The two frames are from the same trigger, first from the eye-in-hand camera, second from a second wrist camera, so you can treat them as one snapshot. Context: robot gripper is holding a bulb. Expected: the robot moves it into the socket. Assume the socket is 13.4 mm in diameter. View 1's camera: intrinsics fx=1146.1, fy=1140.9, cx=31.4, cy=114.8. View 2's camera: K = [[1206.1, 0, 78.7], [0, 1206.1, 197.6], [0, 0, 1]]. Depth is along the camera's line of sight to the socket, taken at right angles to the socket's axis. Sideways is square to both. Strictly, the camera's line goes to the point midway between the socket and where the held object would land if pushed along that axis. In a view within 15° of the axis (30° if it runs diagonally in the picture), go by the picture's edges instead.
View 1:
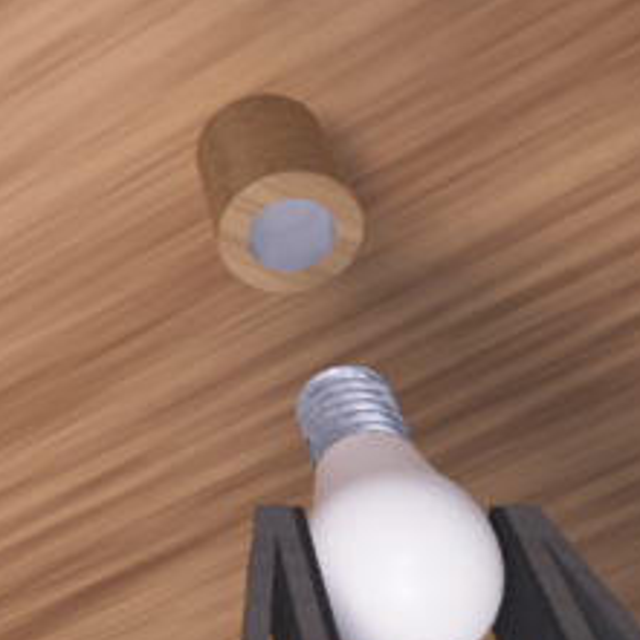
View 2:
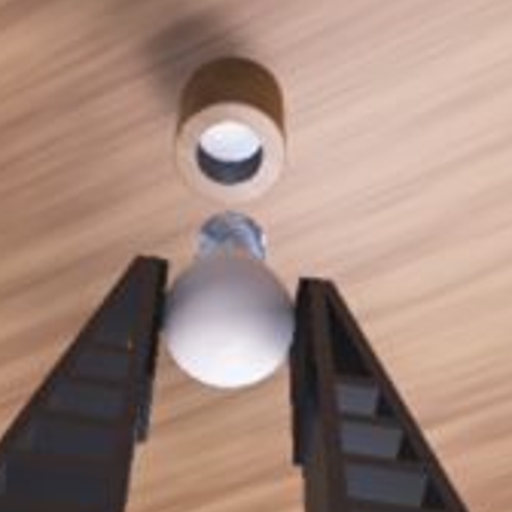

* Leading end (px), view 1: (342, 400)
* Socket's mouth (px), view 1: (291, 235)
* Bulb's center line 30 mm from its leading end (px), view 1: (414, 603)
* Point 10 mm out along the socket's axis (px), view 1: (305, 274)
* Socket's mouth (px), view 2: (229, 154)
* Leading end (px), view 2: (230, 241)
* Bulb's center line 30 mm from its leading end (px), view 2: (227, 337)
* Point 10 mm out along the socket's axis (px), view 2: (228, 176)
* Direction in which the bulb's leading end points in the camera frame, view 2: [0.13, -0.44, 0.89]
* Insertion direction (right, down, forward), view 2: [0.13, -0.44, 0.89]
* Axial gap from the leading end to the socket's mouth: 36.4 mm
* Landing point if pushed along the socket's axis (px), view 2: (234, 154)
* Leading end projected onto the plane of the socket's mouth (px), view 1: (285, 237)
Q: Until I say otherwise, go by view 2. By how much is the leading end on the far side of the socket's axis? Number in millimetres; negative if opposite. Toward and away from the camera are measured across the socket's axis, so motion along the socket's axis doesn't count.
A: -0.2
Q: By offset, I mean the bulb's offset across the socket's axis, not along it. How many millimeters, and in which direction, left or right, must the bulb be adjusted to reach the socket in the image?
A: 0.9 mm, left
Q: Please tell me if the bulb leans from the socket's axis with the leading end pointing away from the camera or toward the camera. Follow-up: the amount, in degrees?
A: 0.0 degrees
